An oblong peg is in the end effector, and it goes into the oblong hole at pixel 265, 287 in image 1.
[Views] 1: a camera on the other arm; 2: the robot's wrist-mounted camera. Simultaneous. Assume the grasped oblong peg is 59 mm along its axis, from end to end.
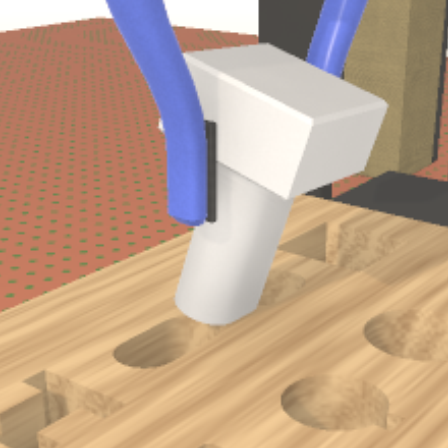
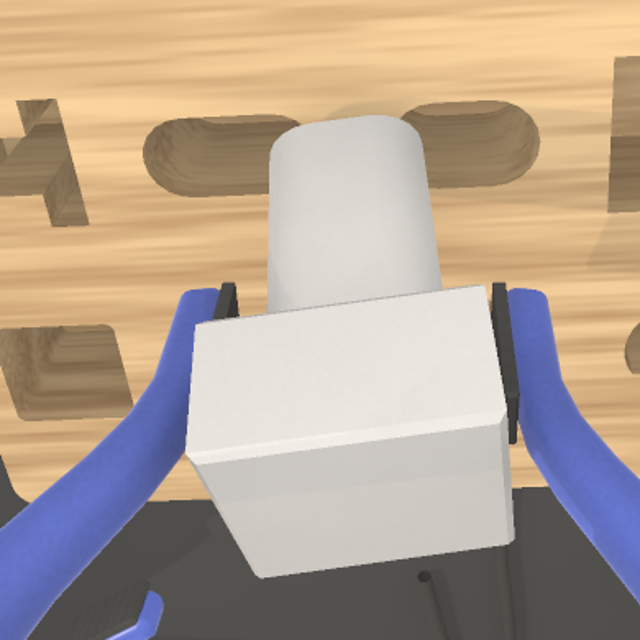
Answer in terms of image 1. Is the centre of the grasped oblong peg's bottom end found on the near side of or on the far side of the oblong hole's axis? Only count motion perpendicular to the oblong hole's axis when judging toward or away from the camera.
near side
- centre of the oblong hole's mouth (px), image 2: (464, 145)
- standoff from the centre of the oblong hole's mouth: 2.8 mm
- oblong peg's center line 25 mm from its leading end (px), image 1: (244, 213)

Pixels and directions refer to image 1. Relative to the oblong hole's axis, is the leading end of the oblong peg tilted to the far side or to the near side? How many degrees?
6 deg to the far side

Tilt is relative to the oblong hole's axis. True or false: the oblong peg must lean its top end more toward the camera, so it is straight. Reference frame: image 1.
False
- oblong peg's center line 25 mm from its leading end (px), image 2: (354, 278)

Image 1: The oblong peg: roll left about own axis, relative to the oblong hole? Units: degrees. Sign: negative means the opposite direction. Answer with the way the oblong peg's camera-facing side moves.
-3

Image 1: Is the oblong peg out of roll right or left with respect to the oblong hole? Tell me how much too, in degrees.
3 deg right
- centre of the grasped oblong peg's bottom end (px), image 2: (346, 154)
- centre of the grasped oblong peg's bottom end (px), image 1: (217, 300)

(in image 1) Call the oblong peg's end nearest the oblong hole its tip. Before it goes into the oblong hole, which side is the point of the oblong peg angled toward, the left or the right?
It's angled toward the left.

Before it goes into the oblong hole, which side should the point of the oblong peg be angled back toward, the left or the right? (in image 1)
It should be angled back toward the right.

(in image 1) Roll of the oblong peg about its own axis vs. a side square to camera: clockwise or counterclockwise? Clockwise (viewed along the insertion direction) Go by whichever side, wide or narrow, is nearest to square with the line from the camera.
clockwise
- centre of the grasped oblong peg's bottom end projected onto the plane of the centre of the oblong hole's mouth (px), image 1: (217, 310)
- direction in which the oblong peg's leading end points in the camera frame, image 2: [-0.10, -0.70, 0.71]

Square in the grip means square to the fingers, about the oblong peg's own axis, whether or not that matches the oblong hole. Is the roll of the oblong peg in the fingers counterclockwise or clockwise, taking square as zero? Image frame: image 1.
counterclockwise
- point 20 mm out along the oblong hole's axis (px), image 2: (469, 212)
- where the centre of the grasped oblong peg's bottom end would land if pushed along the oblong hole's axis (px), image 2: (347, 145)
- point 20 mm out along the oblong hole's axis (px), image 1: (266, 216)
